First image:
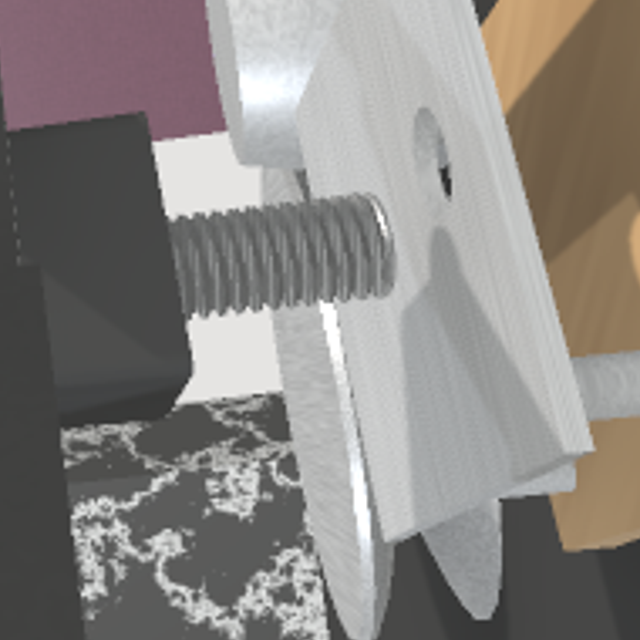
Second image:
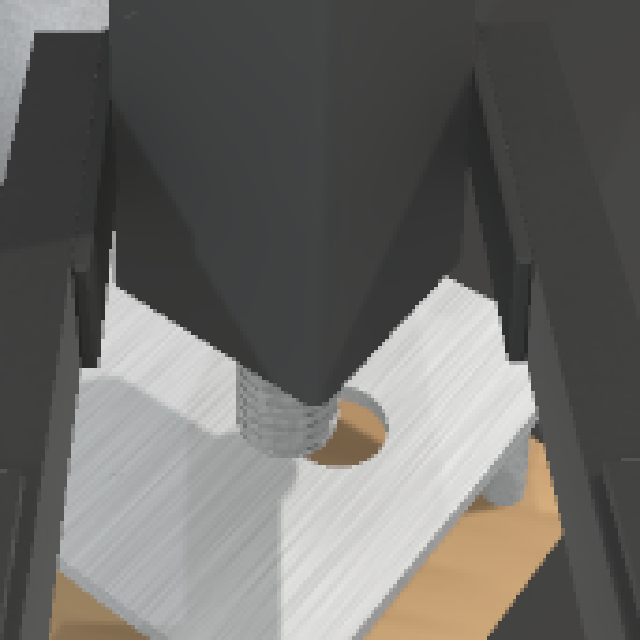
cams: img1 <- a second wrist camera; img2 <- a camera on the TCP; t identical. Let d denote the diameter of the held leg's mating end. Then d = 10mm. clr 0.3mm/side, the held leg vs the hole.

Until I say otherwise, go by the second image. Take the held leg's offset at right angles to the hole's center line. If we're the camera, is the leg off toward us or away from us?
toward us

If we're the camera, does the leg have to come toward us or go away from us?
away from us

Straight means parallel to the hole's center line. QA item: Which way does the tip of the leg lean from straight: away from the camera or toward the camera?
The tip leans 2° away from the camera.

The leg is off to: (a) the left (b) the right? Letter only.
a

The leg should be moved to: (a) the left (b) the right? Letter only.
b
